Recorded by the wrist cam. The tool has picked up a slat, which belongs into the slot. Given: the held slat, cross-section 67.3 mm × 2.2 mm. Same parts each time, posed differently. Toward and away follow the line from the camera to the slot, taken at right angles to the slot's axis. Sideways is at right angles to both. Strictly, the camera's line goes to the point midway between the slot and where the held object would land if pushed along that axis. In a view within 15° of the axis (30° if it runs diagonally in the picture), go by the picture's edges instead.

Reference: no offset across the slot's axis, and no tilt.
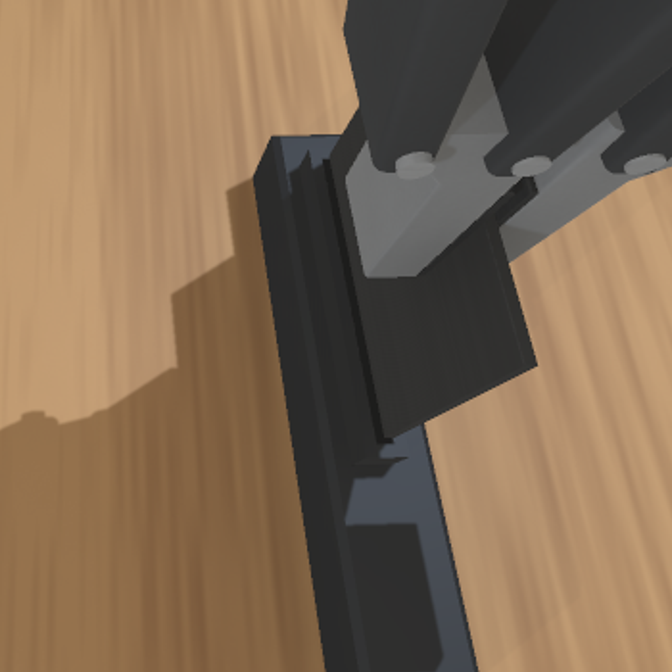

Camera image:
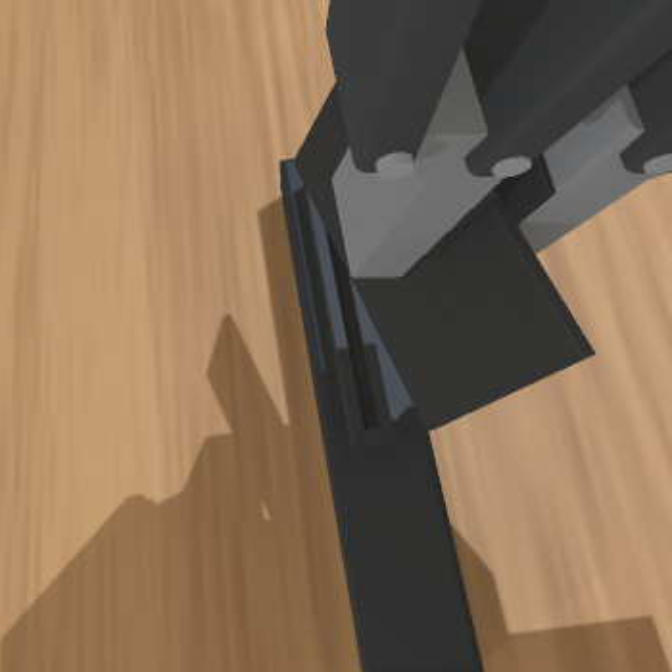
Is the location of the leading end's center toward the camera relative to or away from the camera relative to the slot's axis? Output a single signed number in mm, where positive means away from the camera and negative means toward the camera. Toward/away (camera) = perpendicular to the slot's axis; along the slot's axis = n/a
-7.2

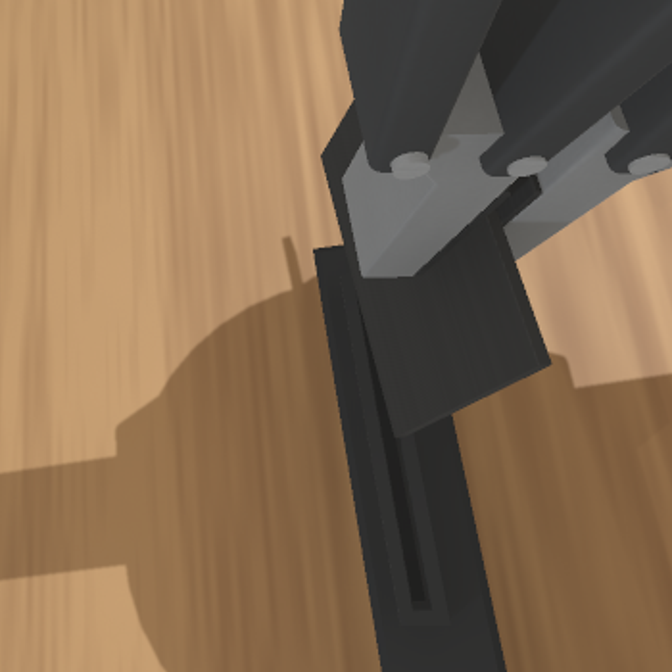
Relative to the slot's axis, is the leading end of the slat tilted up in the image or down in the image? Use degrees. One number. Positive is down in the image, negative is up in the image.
4.9
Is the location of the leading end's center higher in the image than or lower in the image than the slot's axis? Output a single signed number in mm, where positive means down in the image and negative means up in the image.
-32.1

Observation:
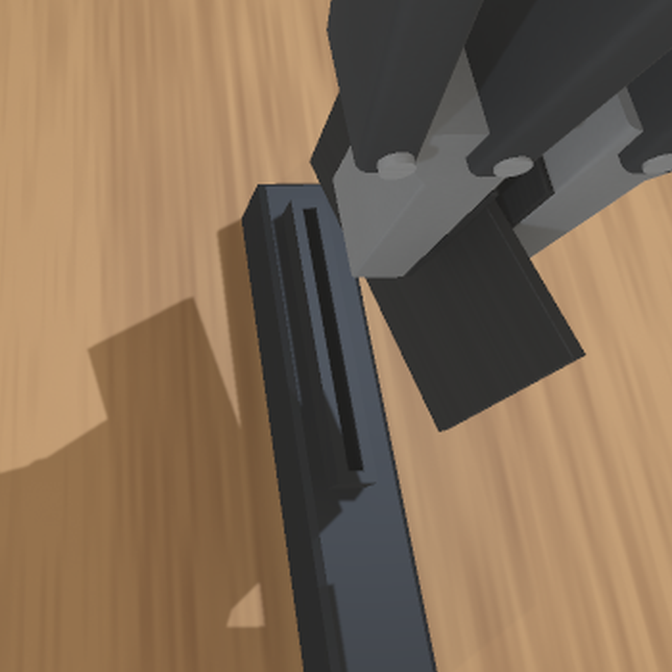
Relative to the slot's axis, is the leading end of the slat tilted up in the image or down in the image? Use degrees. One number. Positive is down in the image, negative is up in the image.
-0.1
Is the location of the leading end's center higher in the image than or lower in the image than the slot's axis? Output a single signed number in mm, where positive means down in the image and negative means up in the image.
-2.0

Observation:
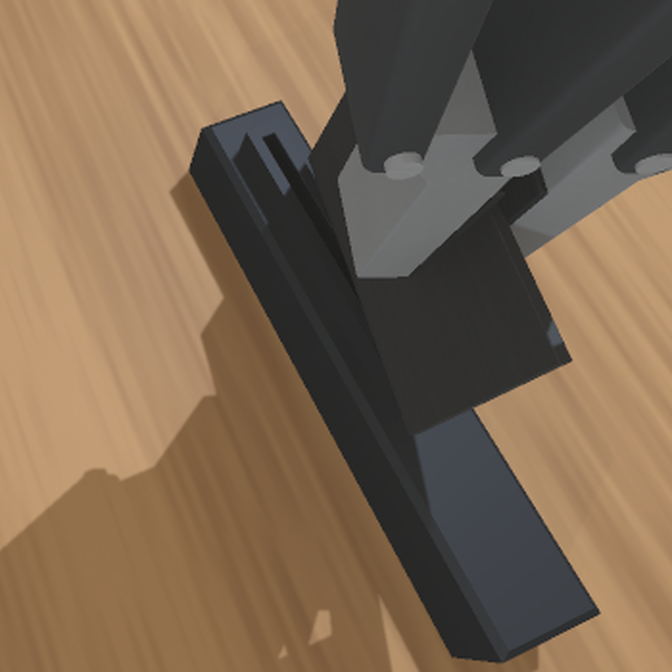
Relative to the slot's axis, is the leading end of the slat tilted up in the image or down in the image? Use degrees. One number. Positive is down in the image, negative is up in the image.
0.0
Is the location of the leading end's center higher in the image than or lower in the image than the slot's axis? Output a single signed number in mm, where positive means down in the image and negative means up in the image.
8.2

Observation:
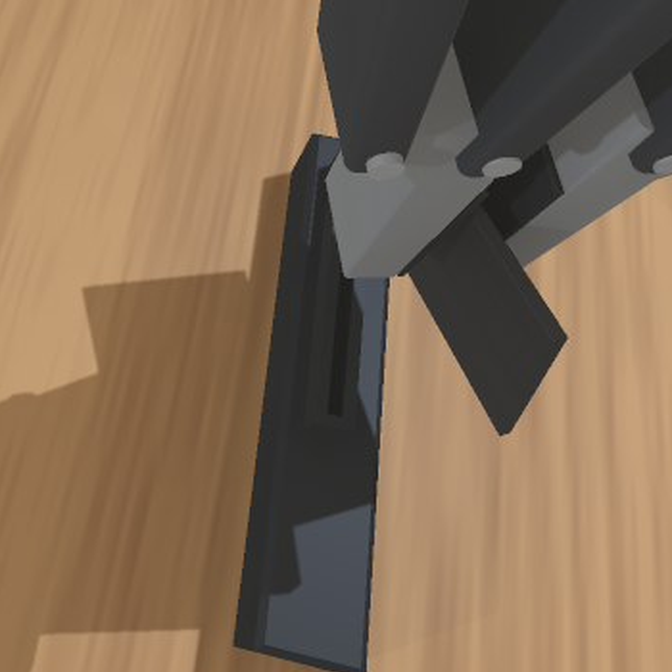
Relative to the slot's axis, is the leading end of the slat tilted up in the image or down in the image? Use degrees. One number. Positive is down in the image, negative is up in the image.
3.6
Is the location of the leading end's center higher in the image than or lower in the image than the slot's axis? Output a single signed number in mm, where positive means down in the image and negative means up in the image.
9.8

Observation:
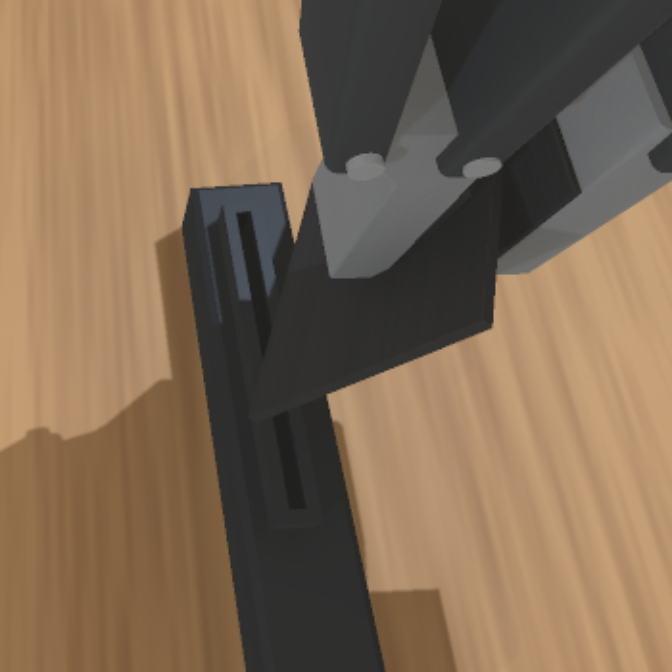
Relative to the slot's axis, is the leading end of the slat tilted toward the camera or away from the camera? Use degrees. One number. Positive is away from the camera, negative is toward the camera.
-17.6
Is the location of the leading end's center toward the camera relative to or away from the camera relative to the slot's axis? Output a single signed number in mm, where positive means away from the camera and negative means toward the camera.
10.7

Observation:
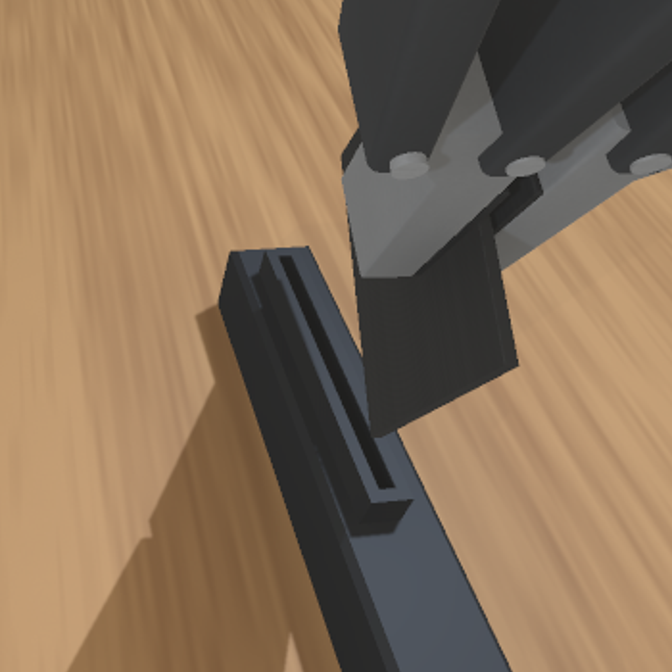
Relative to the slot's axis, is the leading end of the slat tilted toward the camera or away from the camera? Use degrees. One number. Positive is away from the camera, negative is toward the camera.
19.5
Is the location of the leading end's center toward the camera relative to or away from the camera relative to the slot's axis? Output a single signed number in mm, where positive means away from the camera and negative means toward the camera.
3.9
